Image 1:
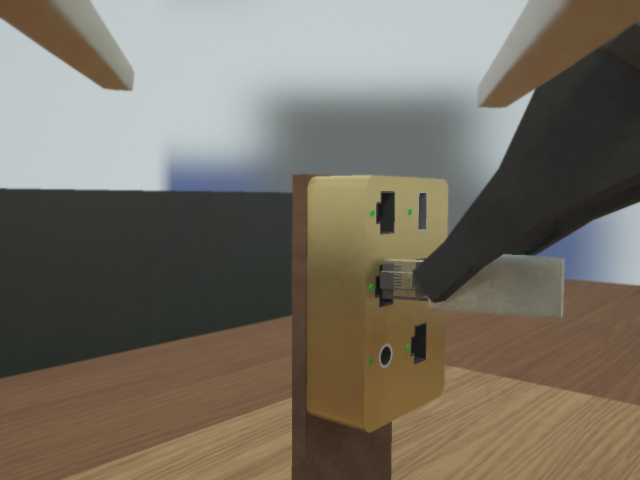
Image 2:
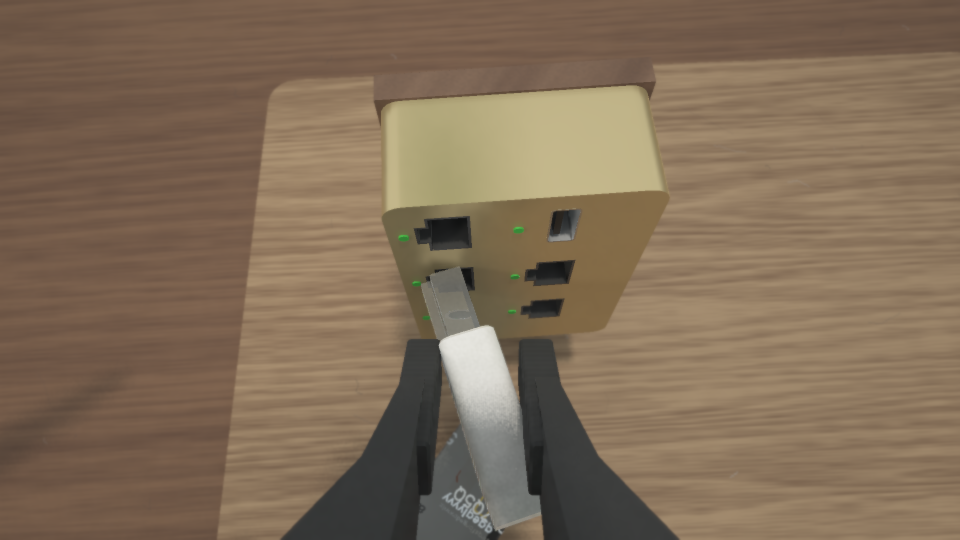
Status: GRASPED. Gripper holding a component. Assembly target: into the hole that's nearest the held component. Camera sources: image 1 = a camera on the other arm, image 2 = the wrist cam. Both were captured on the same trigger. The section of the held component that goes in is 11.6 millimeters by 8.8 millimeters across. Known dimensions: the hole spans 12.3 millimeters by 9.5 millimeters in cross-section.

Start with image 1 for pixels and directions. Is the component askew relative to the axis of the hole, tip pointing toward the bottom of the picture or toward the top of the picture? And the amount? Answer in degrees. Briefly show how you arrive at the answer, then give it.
Tip at [385, 278]
50 mm back along its center line: [558, 287]
If it were straight, that would be at [549, 295]
The difference has a component of 9.2 px toward the top of the picture
At about 3.75 px/mm, that's 9.2 / 3.75 = 2.5 mm
Its back end leans asin(2.5 / 50) = 3° that way, so its tip points toward the bottom of the picture
So: 3° down

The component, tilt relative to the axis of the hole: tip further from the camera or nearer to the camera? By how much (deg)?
14° nearer

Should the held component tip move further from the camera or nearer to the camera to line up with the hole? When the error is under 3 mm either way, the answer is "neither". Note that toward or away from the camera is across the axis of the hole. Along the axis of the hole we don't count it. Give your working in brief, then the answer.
Image 1: tip at [385, 278], hole at [386, 284]
Image 2: tip at [445, 280], hole at [455, 280]
Let g be the gap along the axis, d the offset away from image 1's camera, and s the offset downward in image 1
s ≈ -2.0 mm
In image 1 it looks -0.5 mm out along the axis: 0.84 g + 0.54 d = -0.5
In image 2 it looks -2.1 mm across the axis (right is positive): 0.99 d - 0.13 s = -2.1
Solving: g = 0.9 mm, d = -2.4 mm
So: neither
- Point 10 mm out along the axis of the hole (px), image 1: [414, 287]
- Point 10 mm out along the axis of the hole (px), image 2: [457, 322]
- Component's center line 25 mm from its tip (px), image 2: [480, 388]
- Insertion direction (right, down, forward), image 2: [-0.07, -0.91, 0.40]
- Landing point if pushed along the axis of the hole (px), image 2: [445, 276]
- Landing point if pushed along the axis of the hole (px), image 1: [383, 277]

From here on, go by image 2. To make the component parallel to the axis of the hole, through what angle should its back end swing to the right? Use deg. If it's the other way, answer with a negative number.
-14
